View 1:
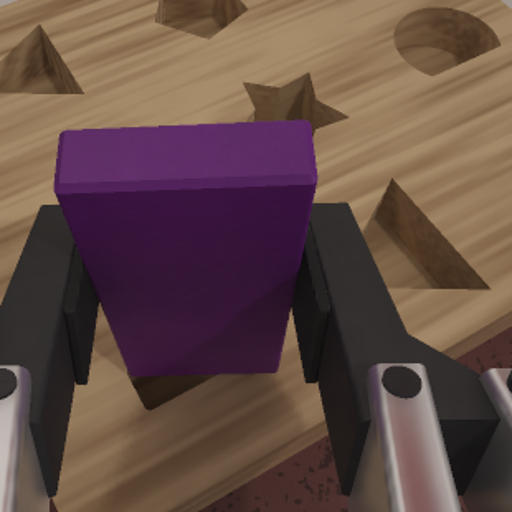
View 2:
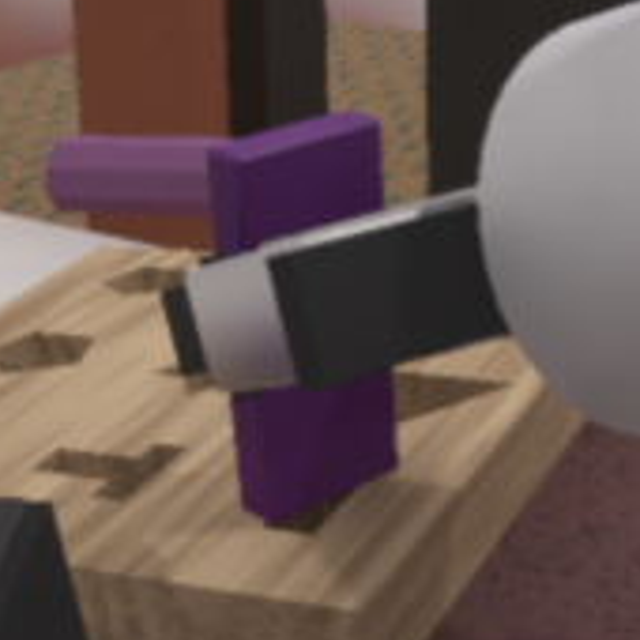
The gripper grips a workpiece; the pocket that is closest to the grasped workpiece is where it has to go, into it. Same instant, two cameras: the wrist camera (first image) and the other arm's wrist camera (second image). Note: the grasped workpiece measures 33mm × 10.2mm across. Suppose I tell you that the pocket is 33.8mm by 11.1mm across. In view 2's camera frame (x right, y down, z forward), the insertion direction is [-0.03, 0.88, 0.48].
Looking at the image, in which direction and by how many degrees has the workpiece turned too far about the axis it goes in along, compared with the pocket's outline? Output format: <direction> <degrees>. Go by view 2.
clockwise 28.6
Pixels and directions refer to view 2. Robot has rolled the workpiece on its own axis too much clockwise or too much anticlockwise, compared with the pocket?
clockwise
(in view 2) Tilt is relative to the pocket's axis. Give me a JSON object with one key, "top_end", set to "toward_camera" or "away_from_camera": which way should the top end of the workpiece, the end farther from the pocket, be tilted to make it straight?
{"top_end": "away_from_camera"}
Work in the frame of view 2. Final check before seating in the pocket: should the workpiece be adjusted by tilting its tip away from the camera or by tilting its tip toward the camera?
It should be adjusted by tilting its tip 2.8° toward the camera.
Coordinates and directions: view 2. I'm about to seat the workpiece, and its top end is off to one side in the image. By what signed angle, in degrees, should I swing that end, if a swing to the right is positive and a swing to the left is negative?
1.6°
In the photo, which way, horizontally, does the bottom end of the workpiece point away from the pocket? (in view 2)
Right
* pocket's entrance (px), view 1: (202, 355)
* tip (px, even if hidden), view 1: (202, 354)
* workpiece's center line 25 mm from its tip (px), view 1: (198, 308)
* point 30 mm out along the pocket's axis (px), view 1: (205, 296)
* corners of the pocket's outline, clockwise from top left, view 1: (124, 369), (253, 303), (279, 341), (147, 412)
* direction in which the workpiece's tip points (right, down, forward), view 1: [0.06, 0.49, 0.87]
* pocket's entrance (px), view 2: (321, 495)
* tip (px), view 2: (321, 490)
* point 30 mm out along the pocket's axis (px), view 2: (314, 353)
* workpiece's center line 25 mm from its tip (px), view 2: (312, 375)
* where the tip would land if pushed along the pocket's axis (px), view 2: (322, 495)
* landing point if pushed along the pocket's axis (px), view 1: (202, 355)
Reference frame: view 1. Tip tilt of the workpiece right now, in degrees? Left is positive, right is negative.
-2.9°
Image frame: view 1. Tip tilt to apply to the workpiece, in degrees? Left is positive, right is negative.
+2.9°
